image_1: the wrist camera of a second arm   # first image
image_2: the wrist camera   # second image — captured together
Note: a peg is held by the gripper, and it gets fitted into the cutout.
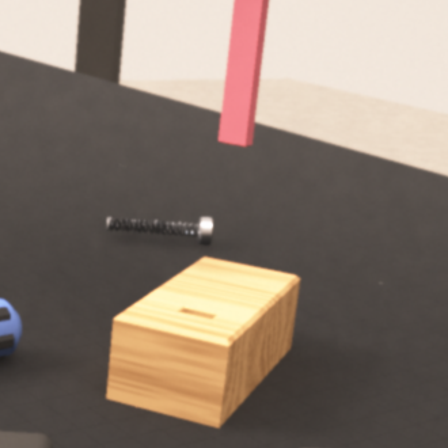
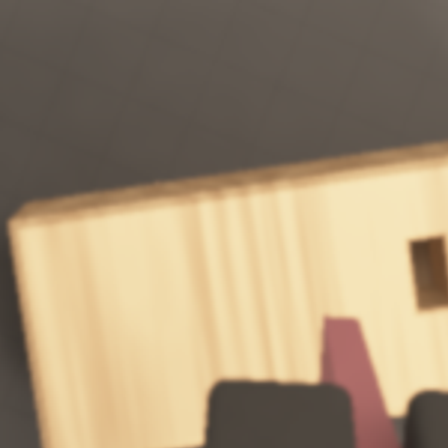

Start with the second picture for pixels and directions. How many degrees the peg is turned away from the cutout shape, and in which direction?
11.5° clockwise

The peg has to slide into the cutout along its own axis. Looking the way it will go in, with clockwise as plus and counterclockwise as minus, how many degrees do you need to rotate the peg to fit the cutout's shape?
-11.5°

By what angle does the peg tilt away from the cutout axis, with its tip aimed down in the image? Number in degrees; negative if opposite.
-1.0

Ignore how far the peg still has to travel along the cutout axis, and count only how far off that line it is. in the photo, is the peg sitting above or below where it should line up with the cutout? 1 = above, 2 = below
2

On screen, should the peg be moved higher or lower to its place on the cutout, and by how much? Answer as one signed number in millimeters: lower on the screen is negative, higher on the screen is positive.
+2.2 mm

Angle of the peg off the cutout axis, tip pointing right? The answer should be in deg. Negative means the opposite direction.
1.7

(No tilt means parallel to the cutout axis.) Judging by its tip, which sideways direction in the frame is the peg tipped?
Right

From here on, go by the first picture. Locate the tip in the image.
[235, 143]

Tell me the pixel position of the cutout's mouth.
[198, 312]

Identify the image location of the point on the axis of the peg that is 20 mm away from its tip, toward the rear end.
[243, 69]

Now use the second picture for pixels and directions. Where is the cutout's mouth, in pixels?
[430, 273]

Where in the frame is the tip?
[338, 355]

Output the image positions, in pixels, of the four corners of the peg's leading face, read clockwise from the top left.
[322, 314], [359, 317], [354, 396], [317, 394]

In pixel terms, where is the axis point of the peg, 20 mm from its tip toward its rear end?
[348, 399]

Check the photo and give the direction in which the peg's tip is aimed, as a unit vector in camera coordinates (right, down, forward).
[-0.02, -0.08, 1.00]

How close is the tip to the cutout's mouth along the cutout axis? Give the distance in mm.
44.6 mm

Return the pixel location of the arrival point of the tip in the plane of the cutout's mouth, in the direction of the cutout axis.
[312, 291]

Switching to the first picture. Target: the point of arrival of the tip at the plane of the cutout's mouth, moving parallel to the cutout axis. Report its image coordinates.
[216, 297]
